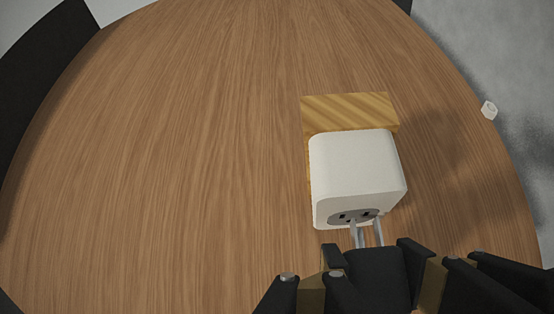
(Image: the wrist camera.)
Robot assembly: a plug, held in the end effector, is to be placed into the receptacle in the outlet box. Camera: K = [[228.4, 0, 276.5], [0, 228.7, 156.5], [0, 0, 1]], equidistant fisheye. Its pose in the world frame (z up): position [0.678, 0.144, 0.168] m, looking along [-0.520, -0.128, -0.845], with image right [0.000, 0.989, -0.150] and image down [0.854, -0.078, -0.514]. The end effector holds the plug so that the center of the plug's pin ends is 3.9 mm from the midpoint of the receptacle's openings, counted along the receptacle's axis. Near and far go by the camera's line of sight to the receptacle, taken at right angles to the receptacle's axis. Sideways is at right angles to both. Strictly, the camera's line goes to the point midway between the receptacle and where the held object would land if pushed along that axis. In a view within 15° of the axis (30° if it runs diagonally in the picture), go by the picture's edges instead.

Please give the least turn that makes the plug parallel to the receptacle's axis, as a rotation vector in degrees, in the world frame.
[0, 12, 1]

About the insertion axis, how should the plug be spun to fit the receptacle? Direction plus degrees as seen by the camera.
CCW 5.6°

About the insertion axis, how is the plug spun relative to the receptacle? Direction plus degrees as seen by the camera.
CW 5.6°

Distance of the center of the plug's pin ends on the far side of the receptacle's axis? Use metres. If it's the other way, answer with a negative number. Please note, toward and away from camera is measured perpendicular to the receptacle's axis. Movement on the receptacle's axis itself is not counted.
-0.0002

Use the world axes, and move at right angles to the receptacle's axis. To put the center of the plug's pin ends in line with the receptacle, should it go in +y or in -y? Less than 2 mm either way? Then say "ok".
-y

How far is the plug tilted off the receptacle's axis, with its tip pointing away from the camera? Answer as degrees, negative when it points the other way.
11.8

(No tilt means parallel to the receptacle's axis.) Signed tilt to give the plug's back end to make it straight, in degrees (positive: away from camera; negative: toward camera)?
+11.8°

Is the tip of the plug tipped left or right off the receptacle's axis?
left

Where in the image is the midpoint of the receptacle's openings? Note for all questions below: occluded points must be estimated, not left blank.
(352, 217)

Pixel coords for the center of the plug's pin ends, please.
(361, 223)

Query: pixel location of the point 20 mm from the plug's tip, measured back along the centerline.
(366, 259)

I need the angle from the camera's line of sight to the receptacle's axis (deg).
75.4 degrees

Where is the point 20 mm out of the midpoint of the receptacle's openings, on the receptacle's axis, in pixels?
(356, 254)

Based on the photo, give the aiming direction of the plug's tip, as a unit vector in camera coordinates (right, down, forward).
[0.05, -0.73, 0.68]

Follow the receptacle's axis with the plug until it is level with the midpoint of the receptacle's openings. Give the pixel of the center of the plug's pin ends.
(360, 216)

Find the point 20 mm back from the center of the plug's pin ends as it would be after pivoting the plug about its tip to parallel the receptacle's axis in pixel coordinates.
(365, 261)

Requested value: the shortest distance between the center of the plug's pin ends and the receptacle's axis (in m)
0.0041 m
